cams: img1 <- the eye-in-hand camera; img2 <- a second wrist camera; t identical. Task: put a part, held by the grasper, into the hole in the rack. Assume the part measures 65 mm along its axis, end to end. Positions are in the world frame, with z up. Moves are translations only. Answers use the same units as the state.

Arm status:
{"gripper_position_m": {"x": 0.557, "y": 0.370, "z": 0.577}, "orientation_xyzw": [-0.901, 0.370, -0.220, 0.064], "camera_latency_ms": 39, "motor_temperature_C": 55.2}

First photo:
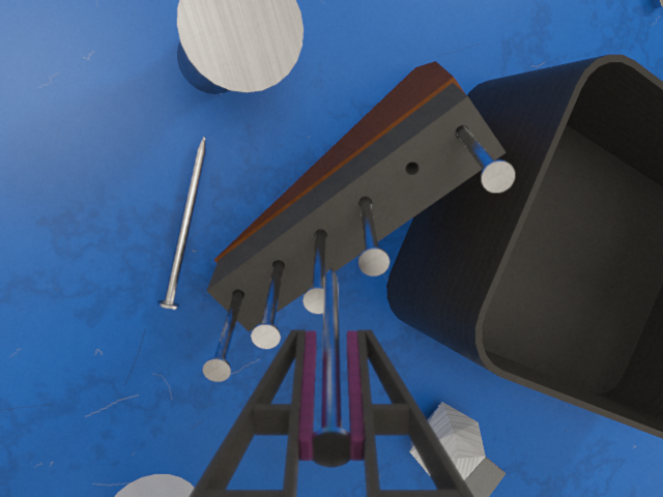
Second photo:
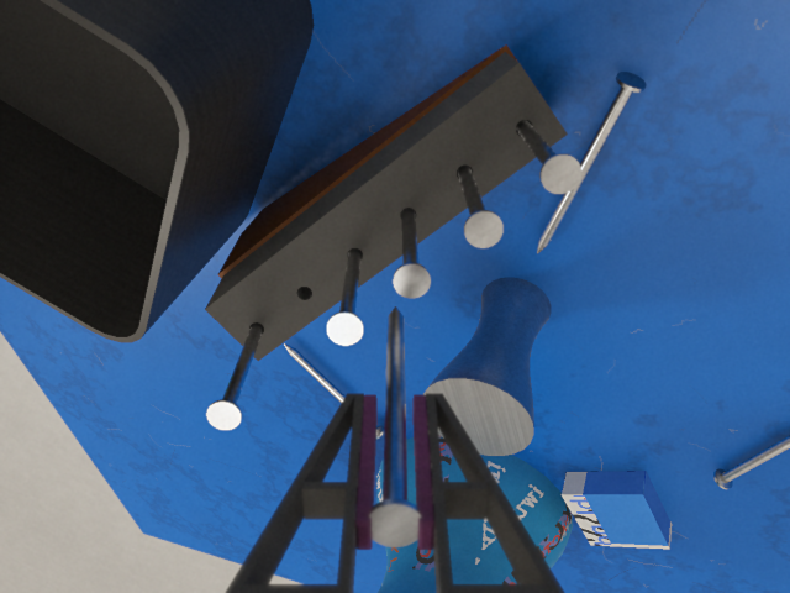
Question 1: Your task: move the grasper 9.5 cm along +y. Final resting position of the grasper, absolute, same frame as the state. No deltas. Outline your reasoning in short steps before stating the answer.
Now at {"x": 0.557, "y": 0.370, "z": 0.577}
Move by {"x": 0.000, "y": 0.095, "z": 0.000}
x: 0.557 + 0.000 = 0.557
y: 0.370 + 0.095 = 0.465
z: 0.577 + 0.000 = 0.577
Answer: {"x": 0.557, "y": 0.465, "z": 0.577}
